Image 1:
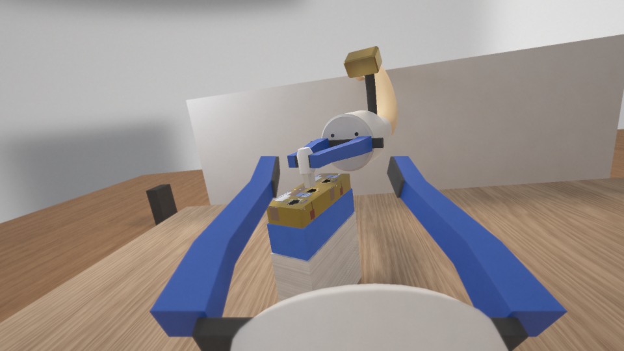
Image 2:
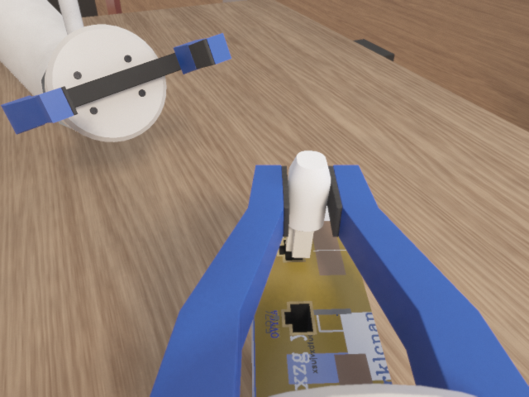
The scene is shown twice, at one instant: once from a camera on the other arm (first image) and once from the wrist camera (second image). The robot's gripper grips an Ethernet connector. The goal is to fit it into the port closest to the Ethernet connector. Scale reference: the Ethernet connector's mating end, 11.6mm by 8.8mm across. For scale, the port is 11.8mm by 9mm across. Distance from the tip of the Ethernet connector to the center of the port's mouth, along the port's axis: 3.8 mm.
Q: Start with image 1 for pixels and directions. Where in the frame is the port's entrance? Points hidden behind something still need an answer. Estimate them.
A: (311, 190)
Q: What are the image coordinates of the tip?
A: (310, 186)
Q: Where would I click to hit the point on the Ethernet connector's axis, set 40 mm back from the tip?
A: (303, 148)
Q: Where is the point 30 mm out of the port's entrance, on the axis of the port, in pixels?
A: (307, 162)
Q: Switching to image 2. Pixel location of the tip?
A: (299, 247)
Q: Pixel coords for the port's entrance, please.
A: (292, 249)
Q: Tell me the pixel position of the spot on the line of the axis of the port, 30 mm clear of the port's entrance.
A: (296, 188)
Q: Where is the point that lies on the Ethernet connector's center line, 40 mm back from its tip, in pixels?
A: (311, 159)
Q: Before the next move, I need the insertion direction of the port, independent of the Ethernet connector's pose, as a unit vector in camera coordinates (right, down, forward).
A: [0.00, 0.80, 0.60]
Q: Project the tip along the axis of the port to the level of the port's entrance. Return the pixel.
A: (299, 254)
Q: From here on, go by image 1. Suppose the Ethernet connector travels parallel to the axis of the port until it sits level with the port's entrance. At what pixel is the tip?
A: (311, 189)
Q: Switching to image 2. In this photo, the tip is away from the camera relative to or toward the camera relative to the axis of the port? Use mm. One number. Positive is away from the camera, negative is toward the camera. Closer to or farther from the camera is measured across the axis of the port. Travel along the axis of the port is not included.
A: -2.5
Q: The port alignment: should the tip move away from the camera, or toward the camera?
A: away
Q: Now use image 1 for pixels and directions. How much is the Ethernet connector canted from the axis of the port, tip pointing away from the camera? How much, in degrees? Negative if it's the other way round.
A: -1.2
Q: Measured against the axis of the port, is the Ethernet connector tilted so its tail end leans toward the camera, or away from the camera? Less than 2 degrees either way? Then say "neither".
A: neither
